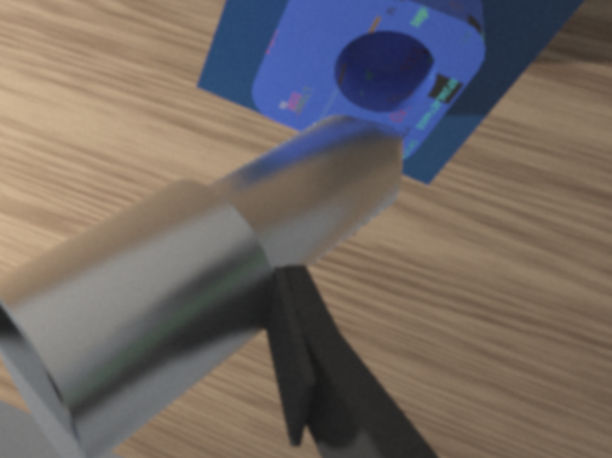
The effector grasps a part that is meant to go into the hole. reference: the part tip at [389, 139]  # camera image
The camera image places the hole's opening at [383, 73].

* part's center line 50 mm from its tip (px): [260, 224]
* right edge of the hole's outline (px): [435, 78]
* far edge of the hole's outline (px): [377, 112]
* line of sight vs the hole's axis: 31°
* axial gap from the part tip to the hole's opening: 32.1 mm
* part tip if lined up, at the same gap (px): [372, 135]
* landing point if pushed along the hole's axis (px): [397, 77]
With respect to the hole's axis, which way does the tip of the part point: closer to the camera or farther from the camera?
farther
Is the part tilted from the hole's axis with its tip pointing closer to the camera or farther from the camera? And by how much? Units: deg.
farther, 6°
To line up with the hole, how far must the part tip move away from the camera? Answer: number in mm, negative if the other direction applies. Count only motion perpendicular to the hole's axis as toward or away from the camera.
-0.9
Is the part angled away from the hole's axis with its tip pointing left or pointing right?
right
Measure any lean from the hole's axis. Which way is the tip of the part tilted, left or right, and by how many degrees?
Right, 29 degrees
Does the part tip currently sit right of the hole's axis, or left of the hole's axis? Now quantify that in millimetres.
right, 4.2 mm
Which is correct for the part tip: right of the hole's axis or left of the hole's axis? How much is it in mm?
right, 4.2 mm
